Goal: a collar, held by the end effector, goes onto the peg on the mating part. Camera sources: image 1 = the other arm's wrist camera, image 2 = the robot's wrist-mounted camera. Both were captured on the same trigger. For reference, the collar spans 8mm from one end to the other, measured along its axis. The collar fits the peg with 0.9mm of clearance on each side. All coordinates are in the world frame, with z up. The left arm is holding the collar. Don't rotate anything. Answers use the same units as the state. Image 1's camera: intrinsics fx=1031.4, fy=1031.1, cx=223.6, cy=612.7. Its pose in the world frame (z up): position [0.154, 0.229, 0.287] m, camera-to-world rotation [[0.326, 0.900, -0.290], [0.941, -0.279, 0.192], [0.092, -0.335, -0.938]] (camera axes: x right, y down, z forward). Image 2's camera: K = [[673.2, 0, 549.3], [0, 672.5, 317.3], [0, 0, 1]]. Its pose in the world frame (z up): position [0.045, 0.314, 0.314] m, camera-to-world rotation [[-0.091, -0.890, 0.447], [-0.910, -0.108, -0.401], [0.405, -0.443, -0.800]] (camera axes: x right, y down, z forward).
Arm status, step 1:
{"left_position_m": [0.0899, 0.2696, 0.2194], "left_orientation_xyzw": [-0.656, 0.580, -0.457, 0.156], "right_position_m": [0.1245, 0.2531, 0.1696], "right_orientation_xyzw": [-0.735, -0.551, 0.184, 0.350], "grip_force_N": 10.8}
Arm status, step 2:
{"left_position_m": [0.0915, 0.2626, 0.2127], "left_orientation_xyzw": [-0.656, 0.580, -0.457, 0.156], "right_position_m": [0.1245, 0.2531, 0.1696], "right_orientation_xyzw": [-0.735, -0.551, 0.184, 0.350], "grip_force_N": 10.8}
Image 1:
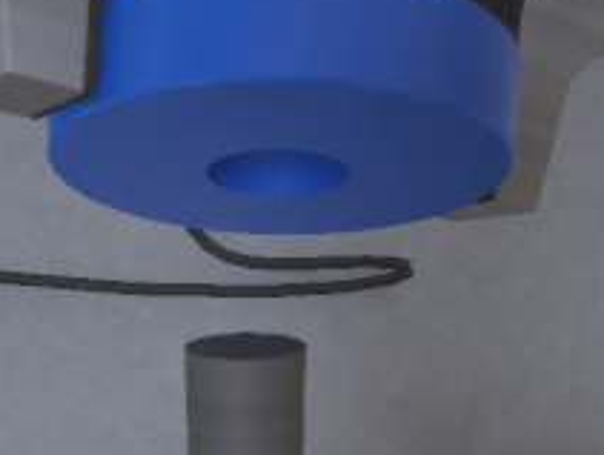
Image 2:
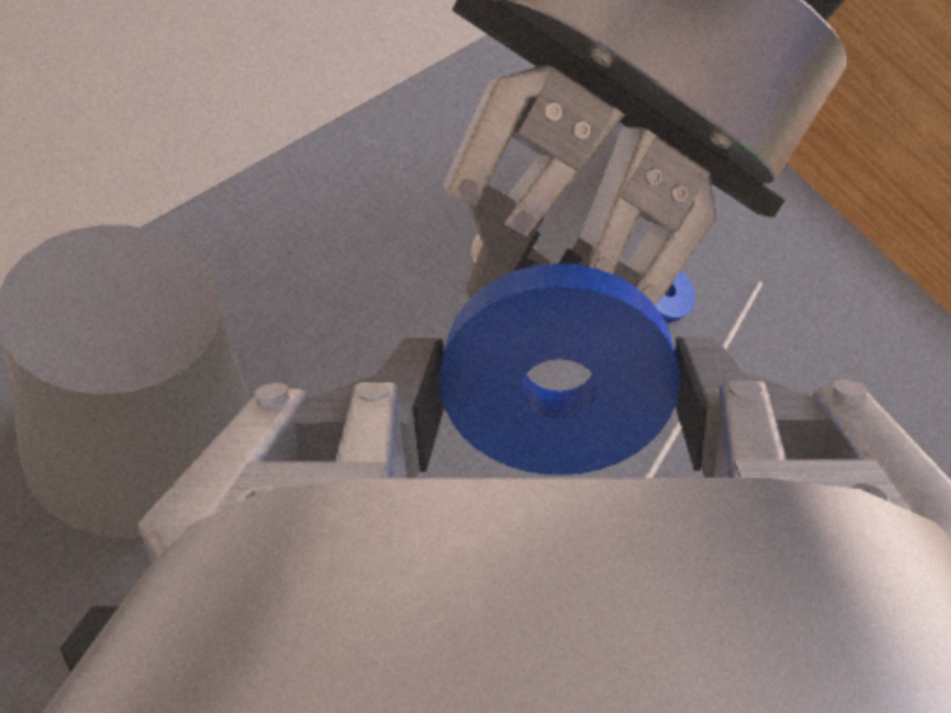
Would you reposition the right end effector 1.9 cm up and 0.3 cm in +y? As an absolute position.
[0.1245, 0.2561, 0.1886]
